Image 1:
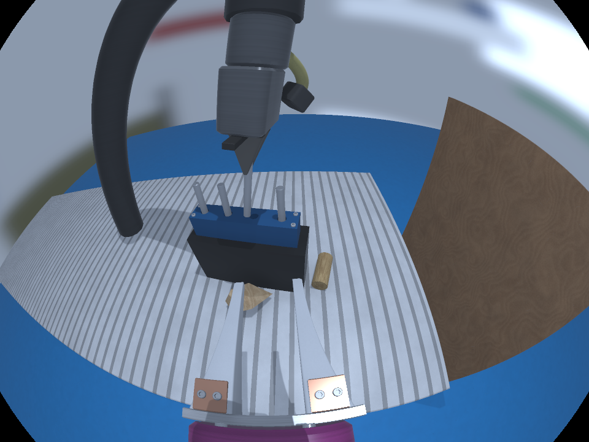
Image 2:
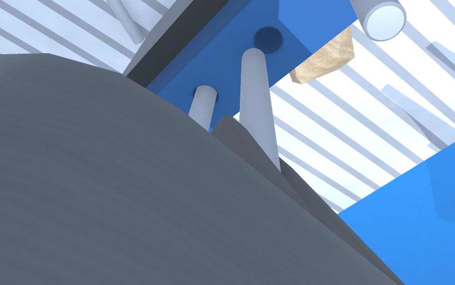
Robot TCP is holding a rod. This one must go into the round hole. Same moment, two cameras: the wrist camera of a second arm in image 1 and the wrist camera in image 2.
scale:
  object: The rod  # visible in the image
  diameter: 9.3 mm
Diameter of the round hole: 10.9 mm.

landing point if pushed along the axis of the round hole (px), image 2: [253, 58]
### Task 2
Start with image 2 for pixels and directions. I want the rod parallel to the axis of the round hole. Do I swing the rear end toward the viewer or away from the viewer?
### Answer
away
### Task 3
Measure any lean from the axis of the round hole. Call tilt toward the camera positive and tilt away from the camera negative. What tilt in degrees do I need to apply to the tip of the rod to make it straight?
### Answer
+9.0°
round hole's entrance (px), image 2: [268, 41]
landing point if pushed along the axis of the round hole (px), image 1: [247, 215]
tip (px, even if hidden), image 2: [253, 59]
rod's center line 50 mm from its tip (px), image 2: [256, 118]
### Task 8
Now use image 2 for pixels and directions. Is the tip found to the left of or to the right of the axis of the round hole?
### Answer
left
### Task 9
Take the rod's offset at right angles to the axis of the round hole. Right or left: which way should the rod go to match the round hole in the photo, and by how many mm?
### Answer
Right, 5.2 mm
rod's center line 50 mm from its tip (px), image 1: [247, 181]
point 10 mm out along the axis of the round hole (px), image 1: [252, 209]
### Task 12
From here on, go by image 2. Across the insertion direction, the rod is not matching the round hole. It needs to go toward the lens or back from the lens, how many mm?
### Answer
Toward the lens, 7.3 mm.
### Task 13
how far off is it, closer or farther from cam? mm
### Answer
farther, 7.3 mm
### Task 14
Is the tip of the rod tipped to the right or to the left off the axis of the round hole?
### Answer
left
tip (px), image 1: [247, 215]
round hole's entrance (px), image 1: [253, 215]
